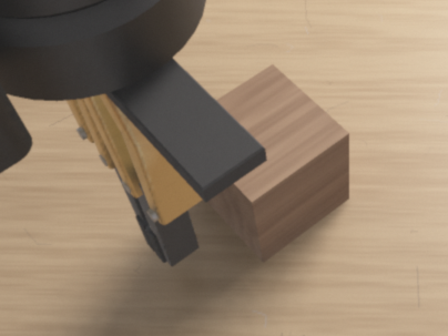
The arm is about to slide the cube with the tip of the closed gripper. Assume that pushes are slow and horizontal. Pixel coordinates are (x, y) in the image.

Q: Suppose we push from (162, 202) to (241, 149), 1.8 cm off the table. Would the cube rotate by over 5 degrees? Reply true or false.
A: true
